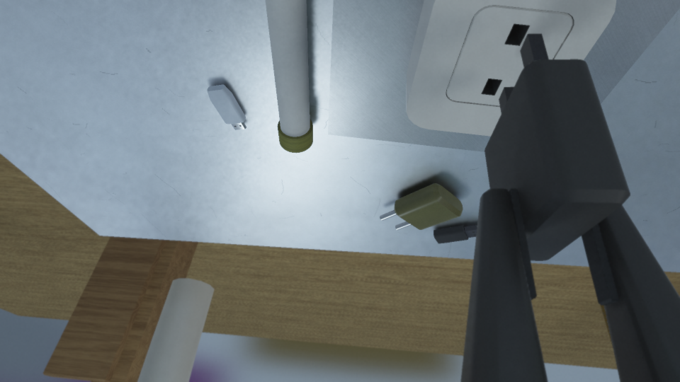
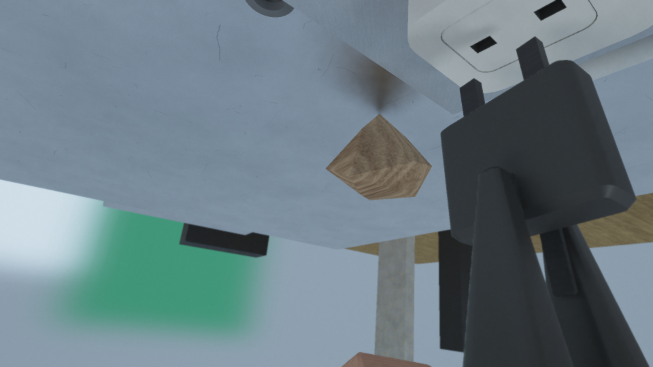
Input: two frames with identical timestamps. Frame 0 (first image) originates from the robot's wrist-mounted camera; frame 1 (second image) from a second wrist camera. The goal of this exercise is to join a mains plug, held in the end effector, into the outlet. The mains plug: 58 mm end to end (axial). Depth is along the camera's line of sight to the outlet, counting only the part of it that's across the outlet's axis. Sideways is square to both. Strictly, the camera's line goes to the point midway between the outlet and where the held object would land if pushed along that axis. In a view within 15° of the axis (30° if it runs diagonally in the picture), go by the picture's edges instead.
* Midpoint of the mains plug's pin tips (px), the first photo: (517, 68)
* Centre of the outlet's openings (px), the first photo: (503, 62)
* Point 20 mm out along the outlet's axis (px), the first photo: (512, 101)
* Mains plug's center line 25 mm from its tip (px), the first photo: (531, 131)
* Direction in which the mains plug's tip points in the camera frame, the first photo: [0.05, -0.89, 0.46]
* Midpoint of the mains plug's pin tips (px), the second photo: (497, 65)
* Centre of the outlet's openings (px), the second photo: (514, 28)
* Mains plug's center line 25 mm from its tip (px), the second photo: (510, 126)
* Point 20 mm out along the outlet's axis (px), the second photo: (519, 78)
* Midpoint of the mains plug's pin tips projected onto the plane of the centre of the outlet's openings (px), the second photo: (495, 38)
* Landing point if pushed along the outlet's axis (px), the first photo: (512, 46)

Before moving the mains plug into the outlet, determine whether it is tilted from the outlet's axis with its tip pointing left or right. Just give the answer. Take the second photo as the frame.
Left

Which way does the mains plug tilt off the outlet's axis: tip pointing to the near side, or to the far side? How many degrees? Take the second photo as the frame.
5° to the far side

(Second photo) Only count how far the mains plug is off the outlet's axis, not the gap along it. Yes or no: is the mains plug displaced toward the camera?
No

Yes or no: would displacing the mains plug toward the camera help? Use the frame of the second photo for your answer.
Yes

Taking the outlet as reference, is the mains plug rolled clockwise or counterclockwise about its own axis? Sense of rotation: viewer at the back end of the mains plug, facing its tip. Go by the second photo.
Counterclockwise

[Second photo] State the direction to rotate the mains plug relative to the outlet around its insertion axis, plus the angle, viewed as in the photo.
clockwise, 7°

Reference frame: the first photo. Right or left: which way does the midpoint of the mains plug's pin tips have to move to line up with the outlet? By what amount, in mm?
3.8 mm left

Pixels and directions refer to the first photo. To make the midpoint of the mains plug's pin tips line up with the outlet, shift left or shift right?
Left
